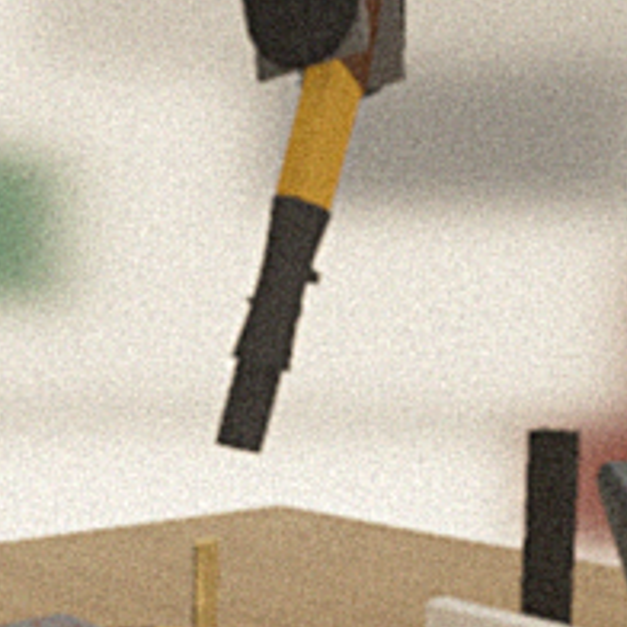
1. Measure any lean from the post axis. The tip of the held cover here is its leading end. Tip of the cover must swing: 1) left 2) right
2
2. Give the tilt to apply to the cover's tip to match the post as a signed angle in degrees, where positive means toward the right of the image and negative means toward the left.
+13°
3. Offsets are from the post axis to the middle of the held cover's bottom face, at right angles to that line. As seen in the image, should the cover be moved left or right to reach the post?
Left
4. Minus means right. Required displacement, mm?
5.4 mm
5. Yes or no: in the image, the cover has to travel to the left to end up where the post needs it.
Yes
